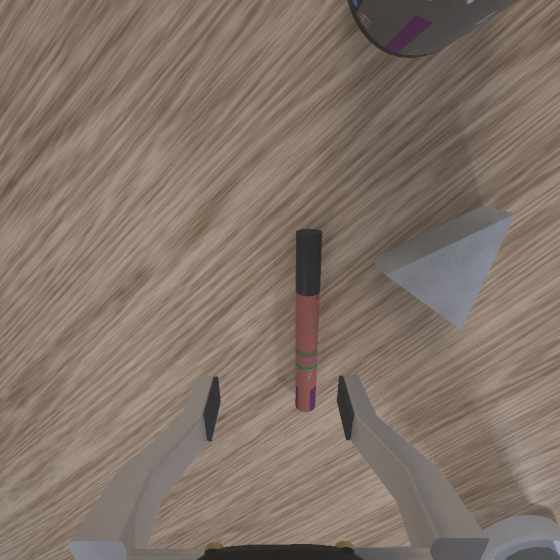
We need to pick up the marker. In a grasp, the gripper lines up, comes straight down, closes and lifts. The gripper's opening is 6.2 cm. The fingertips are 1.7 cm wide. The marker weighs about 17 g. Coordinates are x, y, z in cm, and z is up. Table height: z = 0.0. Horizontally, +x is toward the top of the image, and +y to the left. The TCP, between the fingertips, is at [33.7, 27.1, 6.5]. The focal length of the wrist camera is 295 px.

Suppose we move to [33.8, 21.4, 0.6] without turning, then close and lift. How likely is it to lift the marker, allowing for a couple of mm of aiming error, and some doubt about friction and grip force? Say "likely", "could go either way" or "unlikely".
unlikely

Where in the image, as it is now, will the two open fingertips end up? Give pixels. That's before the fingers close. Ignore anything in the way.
[316, 325] and [403, 324]

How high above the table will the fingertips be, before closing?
0.6 cm
